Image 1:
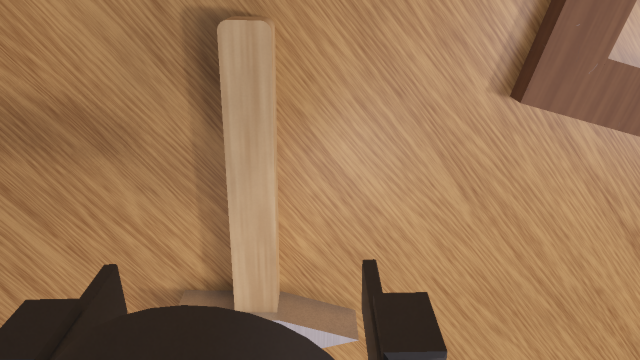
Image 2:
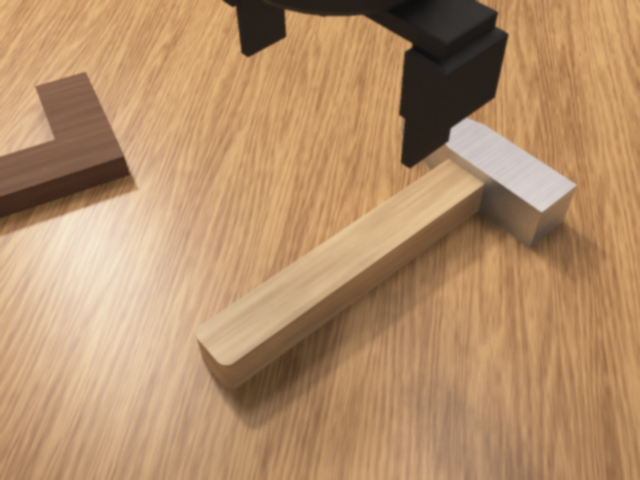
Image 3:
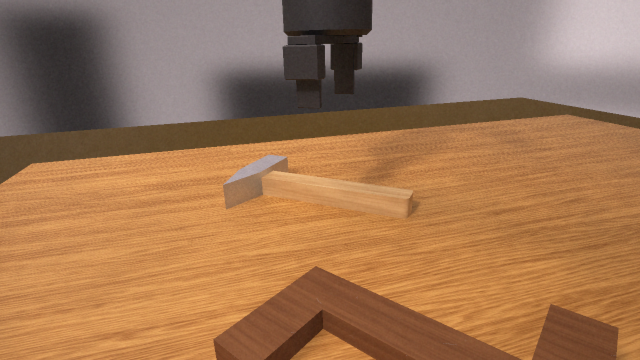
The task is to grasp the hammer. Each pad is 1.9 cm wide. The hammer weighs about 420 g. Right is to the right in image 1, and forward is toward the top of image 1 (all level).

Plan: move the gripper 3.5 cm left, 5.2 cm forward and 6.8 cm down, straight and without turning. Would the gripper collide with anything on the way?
No
